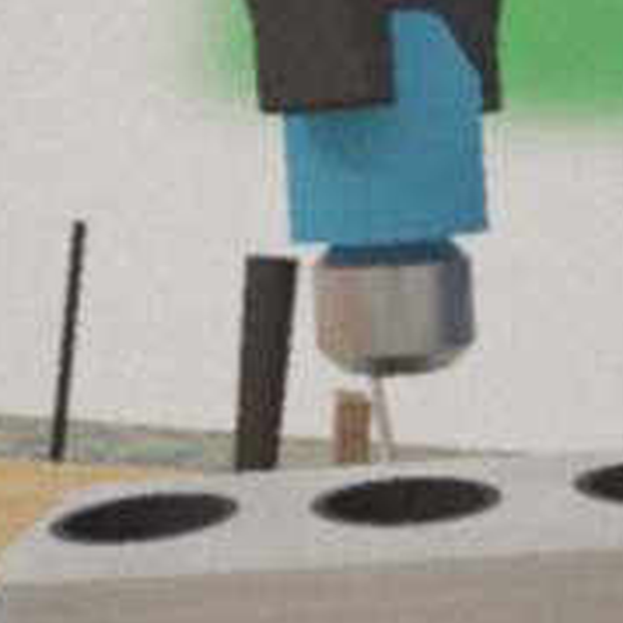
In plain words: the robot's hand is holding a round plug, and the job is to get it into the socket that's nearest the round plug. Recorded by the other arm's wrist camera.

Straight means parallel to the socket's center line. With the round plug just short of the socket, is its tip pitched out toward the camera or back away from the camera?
Back away from the camera
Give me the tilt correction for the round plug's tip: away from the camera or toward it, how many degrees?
Toward the camera, 2°
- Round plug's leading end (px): [398, 366]
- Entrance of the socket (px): [405, 499]
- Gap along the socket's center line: 14.6 mm
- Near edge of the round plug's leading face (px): [399, 376]
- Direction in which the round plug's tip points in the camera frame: [0.07, 1.00, -0.04]
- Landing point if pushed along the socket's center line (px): [409, 504]
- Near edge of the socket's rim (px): [407, 522]
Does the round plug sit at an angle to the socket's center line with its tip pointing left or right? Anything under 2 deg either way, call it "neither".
neither
